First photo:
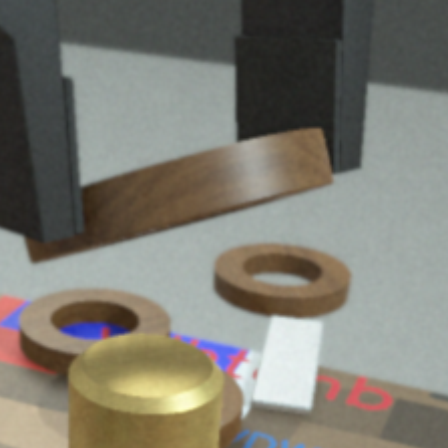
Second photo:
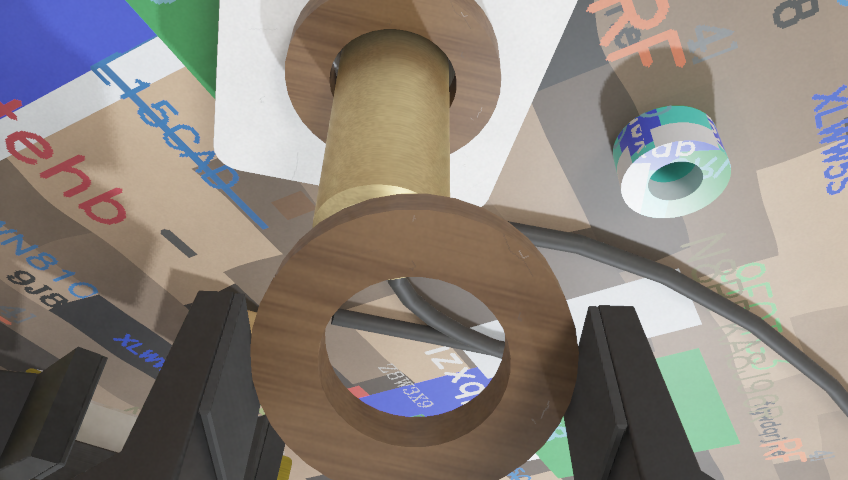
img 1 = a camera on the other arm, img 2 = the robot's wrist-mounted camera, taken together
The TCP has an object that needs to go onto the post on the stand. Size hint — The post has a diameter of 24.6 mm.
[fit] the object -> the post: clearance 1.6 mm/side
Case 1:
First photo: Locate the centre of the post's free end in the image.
(146,363)
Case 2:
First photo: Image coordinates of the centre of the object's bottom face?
(180,224)
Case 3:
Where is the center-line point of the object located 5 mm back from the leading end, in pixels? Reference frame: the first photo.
(172,192)
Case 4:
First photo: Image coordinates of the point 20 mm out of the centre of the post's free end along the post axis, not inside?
(153,245)
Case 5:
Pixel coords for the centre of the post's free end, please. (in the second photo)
(381,242)
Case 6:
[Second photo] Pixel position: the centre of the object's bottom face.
(415,339)
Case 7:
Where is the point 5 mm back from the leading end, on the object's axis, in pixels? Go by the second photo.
(414,355)
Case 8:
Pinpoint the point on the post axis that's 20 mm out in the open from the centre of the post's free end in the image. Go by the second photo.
(373,337)
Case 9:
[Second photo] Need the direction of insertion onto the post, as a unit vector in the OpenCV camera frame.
[0.02, -0.74, 0.67]
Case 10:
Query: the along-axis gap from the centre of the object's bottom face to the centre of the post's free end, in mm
21
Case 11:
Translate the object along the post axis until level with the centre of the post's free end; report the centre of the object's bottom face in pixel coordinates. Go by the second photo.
(418,237)
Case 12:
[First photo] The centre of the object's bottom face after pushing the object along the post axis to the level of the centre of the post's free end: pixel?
(172,349)
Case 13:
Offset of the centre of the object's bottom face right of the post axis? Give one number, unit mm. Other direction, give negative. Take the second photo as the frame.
6
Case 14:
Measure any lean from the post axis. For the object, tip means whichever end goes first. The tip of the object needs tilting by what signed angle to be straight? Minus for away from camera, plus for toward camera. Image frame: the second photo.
+28°
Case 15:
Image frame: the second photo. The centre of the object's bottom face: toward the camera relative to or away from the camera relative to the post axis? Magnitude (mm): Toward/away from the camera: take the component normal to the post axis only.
2 mm toward
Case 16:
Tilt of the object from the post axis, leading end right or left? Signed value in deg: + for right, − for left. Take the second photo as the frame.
1
